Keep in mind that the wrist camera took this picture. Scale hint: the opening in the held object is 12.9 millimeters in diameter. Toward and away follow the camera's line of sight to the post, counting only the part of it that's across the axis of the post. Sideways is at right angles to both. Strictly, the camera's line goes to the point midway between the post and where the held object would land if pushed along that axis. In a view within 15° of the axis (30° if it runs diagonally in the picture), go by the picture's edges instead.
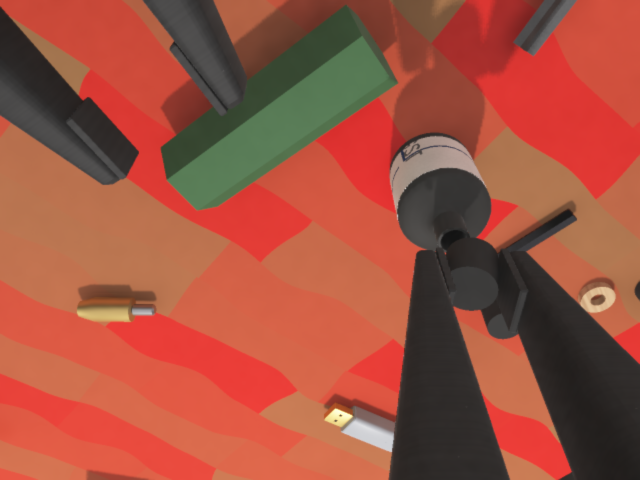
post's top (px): (453, 241)
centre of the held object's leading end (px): (471, 258)
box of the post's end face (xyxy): [437, 227, 470, 254]
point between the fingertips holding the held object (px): (467, 267)
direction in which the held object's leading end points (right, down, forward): [0.26, -0.54, 0.80]
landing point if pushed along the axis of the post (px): (467, 246)
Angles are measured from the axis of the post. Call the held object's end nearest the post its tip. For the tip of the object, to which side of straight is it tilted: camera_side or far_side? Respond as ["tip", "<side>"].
["tip", "far_side"]
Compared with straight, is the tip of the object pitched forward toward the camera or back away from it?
The tip is pitched back away from the camera.
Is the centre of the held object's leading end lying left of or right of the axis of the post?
right
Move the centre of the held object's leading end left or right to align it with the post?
left
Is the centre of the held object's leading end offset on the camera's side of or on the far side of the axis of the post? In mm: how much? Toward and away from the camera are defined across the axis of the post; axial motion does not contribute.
far side, 3.9 mm
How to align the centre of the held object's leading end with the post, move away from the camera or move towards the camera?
towards
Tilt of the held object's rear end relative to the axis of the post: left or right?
left
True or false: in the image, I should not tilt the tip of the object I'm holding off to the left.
False
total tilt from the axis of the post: 14°
